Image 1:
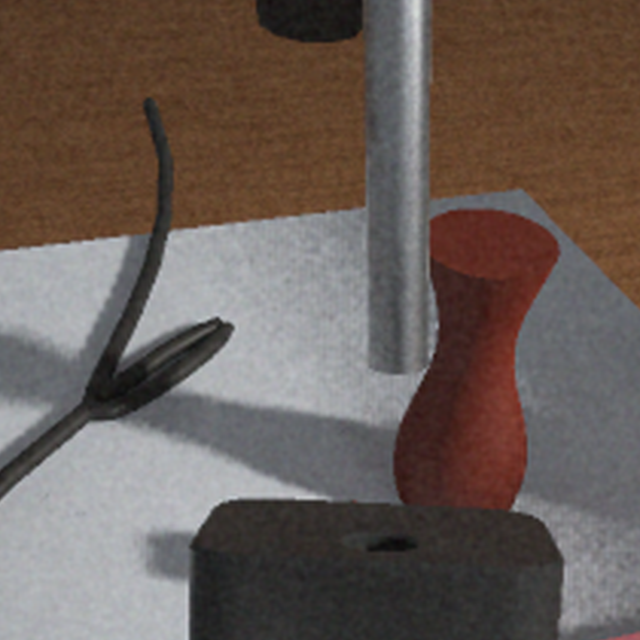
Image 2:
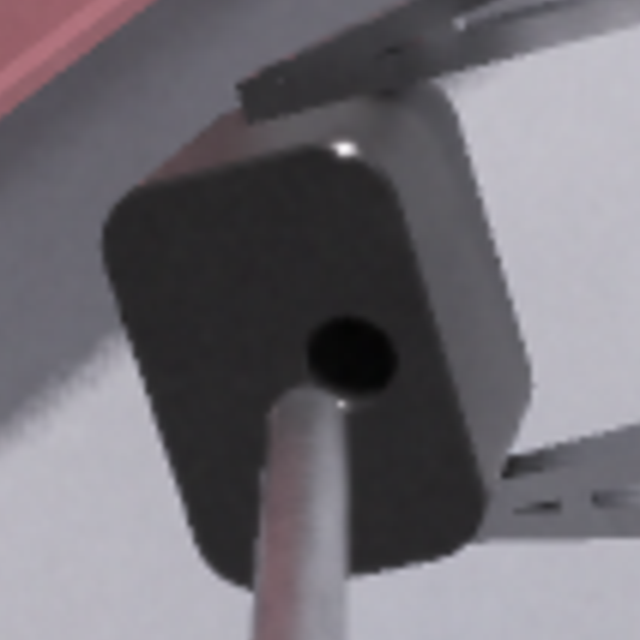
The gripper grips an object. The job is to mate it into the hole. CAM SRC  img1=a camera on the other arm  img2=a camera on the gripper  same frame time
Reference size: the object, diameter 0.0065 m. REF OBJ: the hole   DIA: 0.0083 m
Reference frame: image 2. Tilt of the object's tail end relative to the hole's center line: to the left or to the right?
right
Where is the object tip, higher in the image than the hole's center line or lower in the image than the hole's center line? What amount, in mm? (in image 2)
1.2 mm higher
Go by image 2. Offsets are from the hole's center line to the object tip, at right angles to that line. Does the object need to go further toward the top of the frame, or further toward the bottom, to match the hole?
Further toward the bottom
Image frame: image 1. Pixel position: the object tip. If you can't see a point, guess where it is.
x=398, y=365
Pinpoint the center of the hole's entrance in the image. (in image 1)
x=380, y=541
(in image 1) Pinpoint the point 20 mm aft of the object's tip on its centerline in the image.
x=397, y=175
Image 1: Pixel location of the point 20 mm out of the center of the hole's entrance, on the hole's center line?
x=388, y=363
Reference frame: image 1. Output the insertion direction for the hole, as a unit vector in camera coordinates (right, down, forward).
[-0.06, 0.97, 0.23]
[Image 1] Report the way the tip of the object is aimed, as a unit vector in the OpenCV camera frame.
[-0.02, 0.91, 0.42]
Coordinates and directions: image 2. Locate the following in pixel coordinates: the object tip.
x=307, y=423
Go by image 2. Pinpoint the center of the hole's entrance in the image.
x=349, y=362
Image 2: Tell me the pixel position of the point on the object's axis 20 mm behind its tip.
x=303, y=512
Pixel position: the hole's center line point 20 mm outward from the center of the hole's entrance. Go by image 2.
x=300, y=436
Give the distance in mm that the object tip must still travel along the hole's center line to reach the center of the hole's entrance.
20.0 mm
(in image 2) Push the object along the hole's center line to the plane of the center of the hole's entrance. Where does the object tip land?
x=355, y=350
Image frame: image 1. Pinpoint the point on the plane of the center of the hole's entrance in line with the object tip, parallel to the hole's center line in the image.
x=389, y=543
